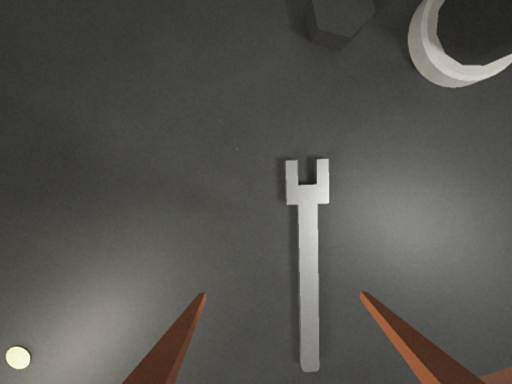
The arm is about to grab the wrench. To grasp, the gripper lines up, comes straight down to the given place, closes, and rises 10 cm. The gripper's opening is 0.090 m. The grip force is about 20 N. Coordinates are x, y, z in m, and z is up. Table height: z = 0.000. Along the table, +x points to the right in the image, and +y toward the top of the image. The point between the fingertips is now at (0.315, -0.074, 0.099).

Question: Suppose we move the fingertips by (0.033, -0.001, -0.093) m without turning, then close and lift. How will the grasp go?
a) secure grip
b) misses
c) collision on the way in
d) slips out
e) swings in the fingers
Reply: a
